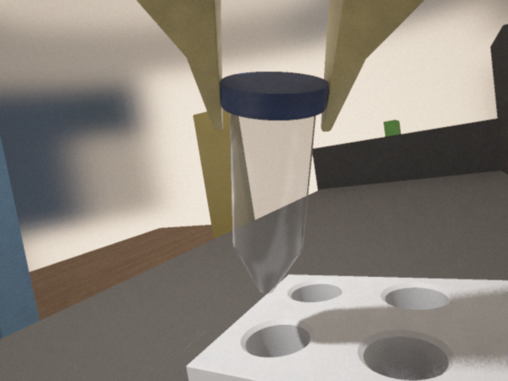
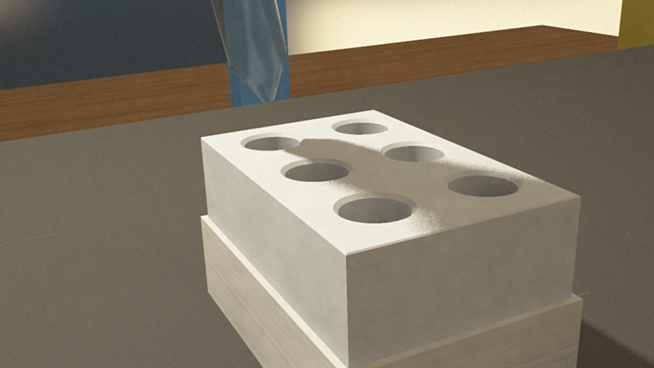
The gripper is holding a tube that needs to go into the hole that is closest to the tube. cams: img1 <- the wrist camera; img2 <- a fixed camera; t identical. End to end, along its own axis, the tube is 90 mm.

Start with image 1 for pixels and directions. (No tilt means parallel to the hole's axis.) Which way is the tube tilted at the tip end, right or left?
Left
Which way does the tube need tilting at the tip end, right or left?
Right
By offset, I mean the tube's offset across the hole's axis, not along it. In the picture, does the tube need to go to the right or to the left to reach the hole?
It needs to go to the right.
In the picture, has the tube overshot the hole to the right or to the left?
It has overshot to the left.
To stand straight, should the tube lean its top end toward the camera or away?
away
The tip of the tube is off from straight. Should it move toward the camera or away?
toward
